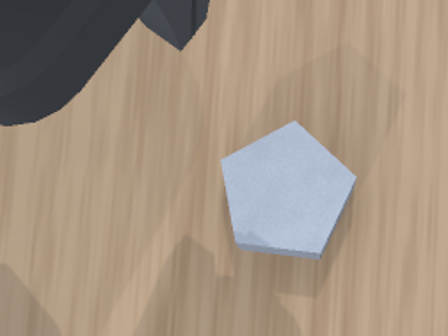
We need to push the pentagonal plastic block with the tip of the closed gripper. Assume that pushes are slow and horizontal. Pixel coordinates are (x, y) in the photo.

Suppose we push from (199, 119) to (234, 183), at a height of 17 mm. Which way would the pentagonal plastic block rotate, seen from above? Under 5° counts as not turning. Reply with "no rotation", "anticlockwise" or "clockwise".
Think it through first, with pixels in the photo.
In the photo, it goes mostly down.
The center of mass is at (286, 195).
The push's line passes left of the center of mass.
Pushing down, left of the center of mass, turns it counterclockwise.
Answer: anticlockwise
